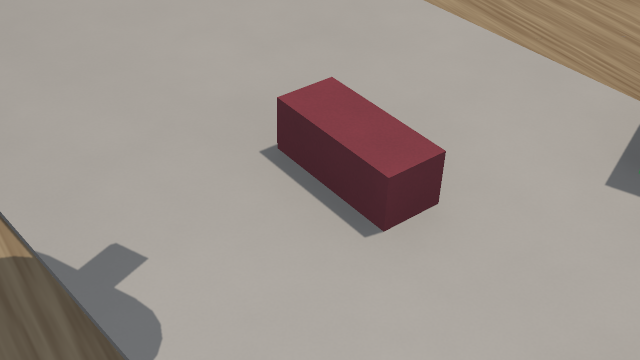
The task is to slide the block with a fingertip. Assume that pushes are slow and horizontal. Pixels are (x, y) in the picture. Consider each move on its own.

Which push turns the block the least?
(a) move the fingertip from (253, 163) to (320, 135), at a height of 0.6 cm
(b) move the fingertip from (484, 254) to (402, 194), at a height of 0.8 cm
(b)
